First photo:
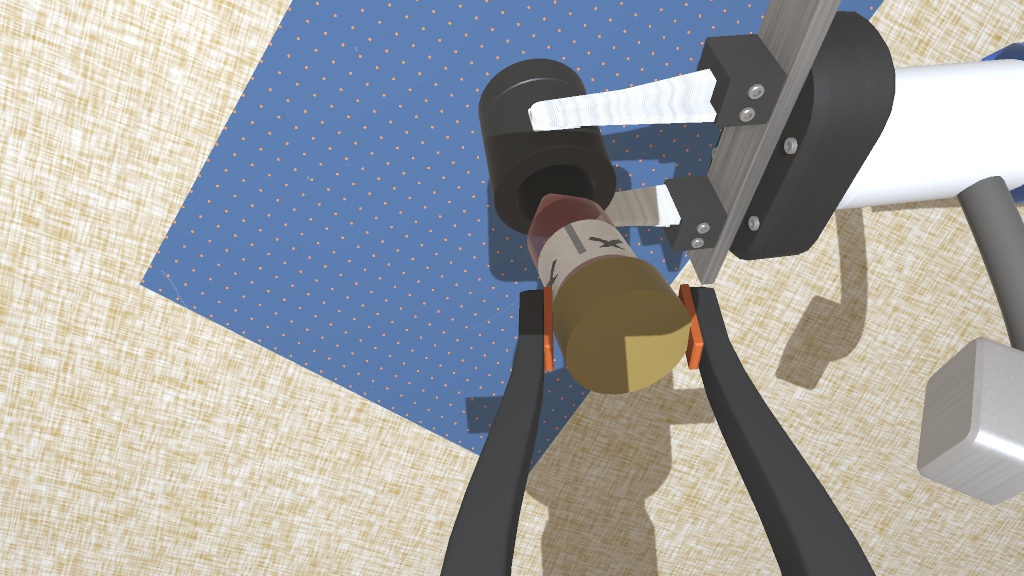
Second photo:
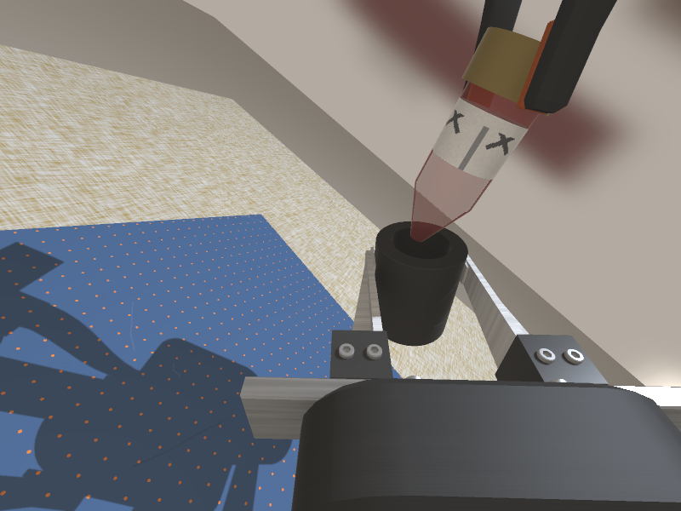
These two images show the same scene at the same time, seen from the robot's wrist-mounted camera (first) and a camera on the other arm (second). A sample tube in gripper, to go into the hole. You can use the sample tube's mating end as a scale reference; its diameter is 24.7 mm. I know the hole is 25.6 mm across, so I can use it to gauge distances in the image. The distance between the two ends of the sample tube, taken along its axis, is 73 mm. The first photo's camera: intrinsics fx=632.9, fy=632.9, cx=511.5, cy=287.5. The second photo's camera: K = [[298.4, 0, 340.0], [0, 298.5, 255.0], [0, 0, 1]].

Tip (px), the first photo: (550,202)
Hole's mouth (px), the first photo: (555,195)
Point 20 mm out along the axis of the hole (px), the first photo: (568,242)
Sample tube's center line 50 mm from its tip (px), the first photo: (598,288)
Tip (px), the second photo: (416,237)
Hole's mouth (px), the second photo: (421,242)
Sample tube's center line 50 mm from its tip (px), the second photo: (486,124)
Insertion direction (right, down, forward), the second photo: [-0.02, 0.82, 0.57]
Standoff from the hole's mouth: 0.1 cm
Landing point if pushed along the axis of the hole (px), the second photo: (416,239)
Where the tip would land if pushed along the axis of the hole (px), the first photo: (549,200)

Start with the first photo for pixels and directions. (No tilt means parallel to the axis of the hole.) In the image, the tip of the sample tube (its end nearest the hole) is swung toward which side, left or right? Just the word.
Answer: left

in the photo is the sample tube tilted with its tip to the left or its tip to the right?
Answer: left

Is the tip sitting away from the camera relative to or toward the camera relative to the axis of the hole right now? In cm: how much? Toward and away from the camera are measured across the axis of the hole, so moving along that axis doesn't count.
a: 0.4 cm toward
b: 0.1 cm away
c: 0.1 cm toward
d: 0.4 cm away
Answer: b

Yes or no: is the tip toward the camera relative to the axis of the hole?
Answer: No

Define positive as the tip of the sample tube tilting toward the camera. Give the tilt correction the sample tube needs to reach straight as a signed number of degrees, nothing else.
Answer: 17

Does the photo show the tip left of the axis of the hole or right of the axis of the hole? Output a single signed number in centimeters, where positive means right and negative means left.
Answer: -0.2

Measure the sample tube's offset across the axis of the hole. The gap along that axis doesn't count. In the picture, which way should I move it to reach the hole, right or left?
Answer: right

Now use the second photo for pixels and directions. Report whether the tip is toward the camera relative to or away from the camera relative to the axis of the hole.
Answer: Away

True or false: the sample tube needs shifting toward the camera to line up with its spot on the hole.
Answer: True
